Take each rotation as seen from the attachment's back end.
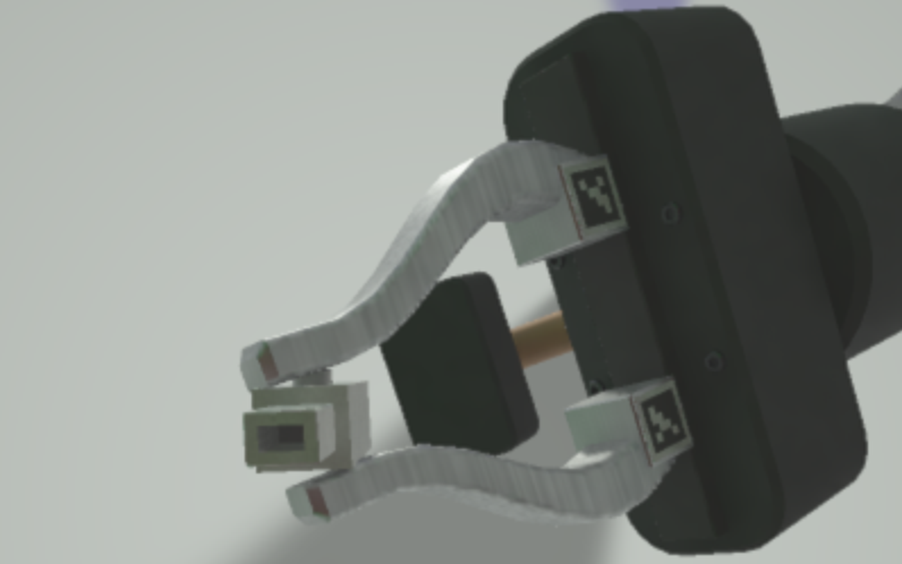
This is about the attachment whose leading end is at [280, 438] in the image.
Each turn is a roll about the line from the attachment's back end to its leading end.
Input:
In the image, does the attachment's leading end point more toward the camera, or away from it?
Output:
toward
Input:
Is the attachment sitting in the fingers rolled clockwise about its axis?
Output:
no
